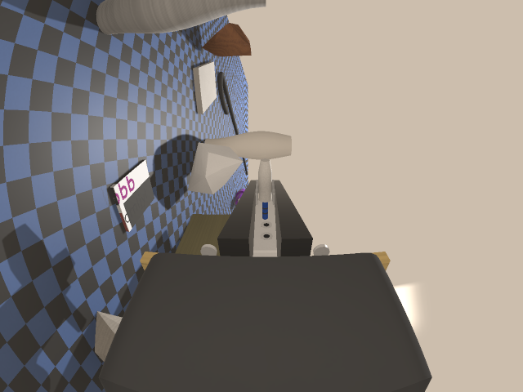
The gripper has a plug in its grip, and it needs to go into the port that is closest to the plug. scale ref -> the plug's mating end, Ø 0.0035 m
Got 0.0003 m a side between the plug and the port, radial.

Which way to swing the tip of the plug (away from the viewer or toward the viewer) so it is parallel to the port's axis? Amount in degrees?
0°
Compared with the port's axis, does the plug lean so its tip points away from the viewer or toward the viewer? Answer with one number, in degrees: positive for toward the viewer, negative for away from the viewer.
0
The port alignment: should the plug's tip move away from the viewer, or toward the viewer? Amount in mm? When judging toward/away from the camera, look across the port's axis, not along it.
1.0 mm toward
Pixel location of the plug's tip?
(265, 218)
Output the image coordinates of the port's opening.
(266, 236)
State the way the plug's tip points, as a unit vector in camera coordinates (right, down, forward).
[0.00, 0.88, 0.48]
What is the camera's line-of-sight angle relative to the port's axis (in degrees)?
51
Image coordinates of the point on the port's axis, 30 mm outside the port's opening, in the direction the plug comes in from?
(266, 196)
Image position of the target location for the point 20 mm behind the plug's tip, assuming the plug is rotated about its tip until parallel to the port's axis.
(265, 190)
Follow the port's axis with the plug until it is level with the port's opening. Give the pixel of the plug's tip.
(265, 235)
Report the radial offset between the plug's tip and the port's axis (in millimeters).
1.4
